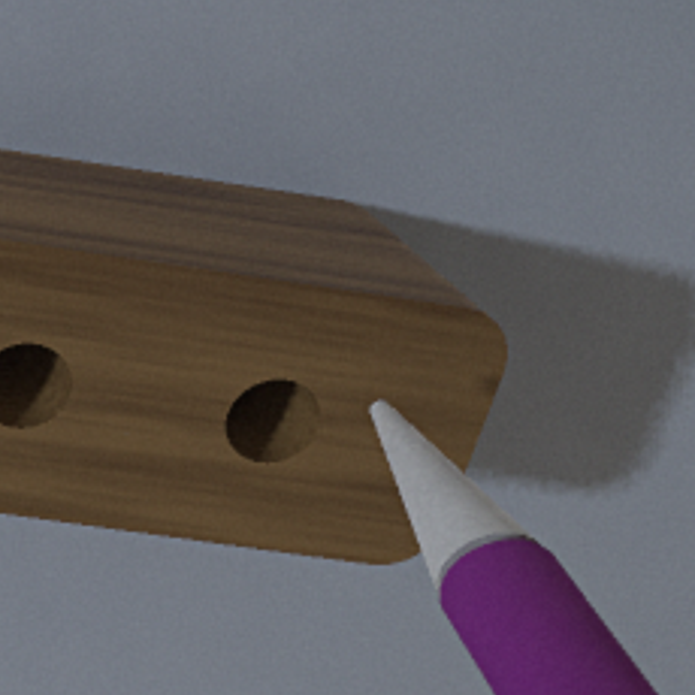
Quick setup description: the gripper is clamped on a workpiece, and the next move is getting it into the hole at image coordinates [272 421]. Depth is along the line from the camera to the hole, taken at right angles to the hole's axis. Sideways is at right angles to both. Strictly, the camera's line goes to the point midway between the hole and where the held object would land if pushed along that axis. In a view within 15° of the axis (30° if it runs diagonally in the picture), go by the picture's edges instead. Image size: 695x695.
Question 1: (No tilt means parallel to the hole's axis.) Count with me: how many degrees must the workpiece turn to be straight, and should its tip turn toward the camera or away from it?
4 degrees, away from the camera.

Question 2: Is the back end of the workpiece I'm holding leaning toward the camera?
No.

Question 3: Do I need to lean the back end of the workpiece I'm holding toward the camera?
Yes.

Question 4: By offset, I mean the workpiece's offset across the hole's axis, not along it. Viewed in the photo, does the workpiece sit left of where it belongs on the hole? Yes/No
No

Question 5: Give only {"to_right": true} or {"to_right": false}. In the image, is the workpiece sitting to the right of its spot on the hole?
{"to_right": true}

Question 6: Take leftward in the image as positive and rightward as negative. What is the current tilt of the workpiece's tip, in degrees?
-4°

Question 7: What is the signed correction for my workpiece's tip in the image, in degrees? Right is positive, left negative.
-4°

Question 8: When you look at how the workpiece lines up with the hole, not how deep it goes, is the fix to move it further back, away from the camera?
Yes

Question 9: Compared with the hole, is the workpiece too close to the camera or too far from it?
Too close
